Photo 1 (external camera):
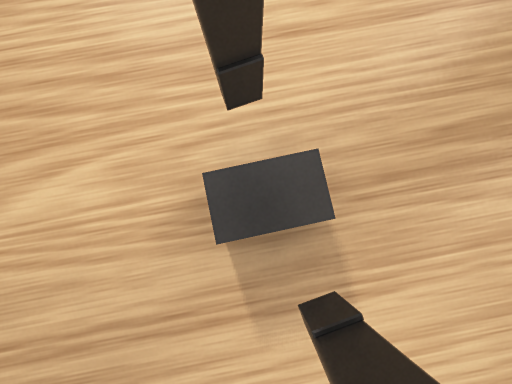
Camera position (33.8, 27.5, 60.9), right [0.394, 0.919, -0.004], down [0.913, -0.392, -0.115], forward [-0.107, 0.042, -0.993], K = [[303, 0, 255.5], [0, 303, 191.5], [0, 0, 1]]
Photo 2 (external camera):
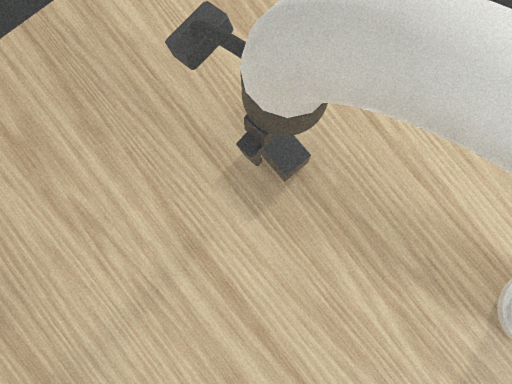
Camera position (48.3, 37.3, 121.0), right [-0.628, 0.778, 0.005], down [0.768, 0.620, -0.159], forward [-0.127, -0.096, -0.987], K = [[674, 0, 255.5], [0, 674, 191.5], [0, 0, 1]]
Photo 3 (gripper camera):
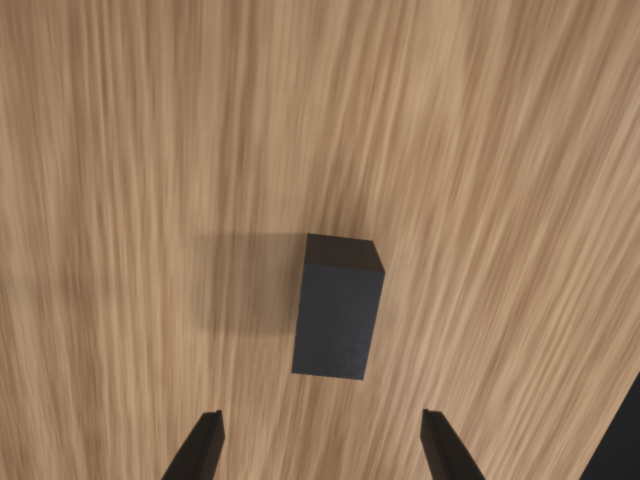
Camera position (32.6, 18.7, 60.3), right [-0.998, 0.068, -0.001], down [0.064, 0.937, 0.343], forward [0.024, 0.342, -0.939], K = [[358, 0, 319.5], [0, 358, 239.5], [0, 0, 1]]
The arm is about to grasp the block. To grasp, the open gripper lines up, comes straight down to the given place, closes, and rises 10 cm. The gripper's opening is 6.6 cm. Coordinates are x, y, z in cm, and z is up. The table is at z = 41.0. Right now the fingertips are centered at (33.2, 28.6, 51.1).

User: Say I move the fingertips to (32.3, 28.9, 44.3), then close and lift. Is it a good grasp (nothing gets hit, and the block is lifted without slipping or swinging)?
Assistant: Yes.

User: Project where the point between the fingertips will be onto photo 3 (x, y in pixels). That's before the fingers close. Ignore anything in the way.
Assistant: (338, 318)

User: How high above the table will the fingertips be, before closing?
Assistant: 3.3 cm
